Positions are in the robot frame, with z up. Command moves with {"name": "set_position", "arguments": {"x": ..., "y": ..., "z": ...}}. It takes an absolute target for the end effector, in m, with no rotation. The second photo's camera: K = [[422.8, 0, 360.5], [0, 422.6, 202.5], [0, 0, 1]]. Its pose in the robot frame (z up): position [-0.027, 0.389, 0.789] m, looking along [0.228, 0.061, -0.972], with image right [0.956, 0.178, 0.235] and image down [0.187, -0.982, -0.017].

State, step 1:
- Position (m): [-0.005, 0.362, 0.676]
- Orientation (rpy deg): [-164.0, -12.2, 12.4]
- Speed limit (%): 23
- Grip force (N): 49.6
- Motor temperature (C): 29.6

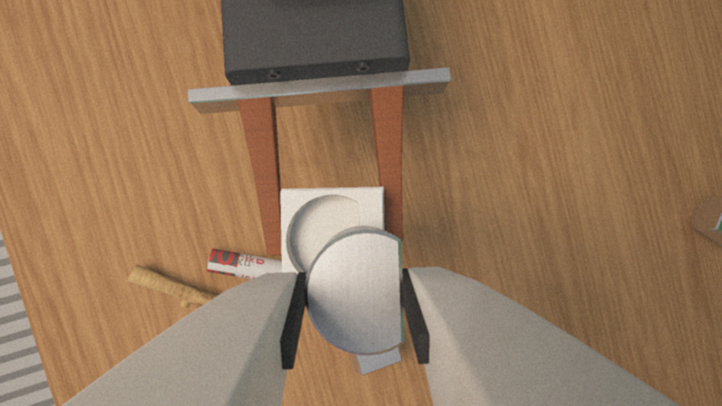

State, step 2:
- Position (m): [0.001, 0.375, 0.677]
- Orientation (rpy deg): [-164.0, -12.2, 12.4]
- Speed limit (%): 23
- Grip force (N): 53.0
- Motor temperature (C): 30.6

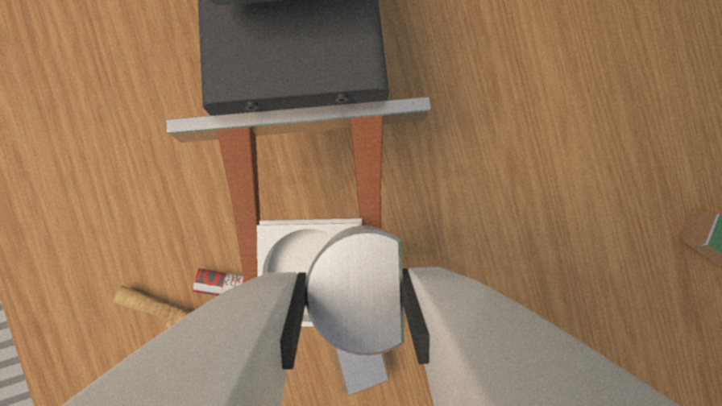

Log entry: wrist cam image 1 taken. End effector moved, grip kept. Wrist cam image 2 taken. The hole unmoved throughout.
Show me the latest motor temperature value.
30.6 C
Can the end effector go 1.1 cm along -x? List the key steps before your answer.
Now at [0.001, 0.375, 0.677]
Move by [-0.011, 0.000, 0.000]
x: 0.001 - 0.011 = -0.010
y: 0.375 + 0.000 = 0.375
z: 0.677 + 0.000 = 0.677
Answer: {"name": "set_position", "arguments": {"x": -0.010, "y": 0.375, "z": 0.677}}
